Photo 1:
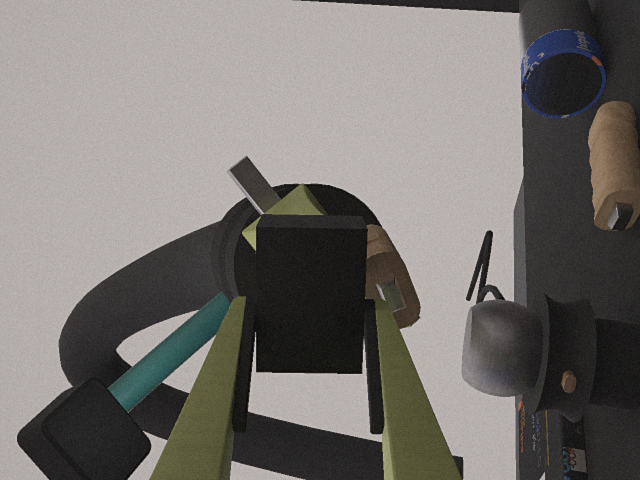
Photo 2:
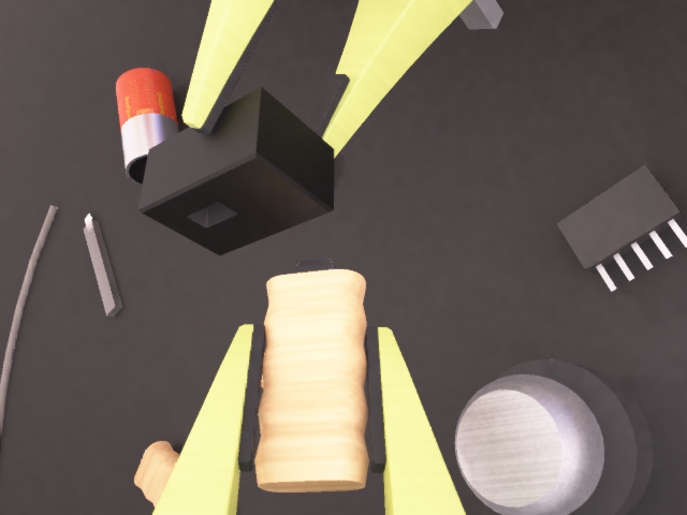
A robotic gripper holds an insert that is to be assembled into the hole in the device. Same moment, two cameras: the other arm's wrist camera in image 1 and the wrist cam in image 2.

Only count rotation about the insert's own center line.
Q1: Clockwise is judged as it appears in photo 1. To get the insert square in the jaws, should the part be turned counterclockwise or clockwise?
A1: counterclockwise
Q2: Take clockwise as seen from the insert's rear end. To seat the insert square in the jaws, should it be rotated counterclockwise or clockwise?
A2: clockwise
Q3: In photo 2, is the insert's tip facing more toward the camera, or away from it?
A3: away
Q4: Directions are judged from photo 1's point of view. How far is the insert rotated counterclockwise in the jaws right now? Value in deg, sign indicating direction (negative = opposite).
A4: -15
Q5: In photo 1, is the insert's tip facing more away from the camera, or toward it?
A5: toward
